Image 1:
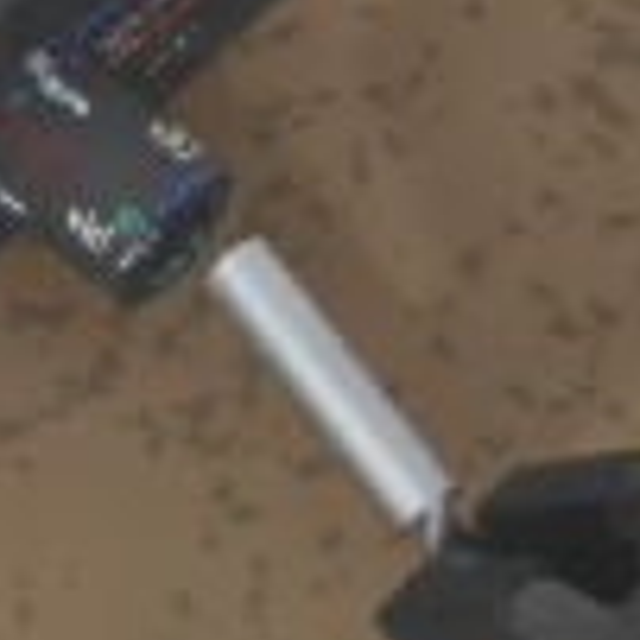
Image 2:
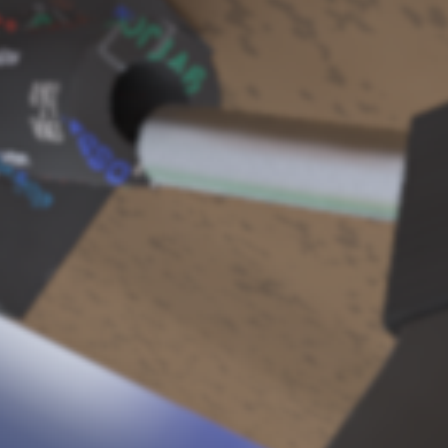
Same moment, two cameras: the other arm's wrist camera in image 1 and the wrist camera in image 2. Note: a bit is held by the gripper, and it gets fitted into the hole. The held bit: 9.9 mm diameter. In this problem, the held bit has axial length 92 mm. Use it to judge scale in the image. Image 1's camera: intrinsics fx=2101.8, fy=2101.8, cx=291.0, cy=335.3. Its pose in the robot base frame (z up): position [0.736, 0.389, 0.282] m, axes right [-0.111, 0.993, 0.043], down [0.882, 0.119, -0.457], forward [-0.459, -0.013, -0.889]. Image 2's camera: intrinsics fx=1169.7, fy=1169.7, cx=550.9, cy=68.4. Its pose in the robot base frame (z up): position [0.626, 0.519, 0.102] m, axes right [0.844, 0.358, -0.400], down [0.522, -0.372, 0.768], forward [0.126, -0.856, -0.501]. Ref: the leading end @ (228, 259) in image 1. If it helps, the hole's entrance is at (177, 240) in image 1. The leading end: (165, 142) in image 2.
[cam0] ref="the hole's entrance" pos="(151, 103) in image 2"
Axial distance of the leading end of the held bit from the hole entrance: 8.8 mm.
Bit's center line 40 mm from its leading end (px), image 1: (428, 510)
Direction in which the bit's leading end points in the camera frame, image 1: [-0.60, -0.75, 0.28]
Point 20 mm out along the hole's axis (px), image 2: (246, 105)
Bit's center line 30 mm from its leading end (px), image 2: (365, 170)
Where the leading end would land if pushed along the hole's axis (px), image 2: (125, 140)
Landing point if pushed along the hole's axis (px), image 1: (176, 217)
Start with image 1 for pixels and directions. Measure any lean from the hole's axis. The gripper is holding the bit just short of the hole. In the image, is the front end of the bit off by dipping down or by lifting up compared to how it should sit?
up
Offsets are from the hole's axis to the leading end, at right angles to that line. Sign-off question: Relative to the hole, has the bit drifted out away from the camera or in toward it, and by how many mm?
In toward the camera, 5.5 mm
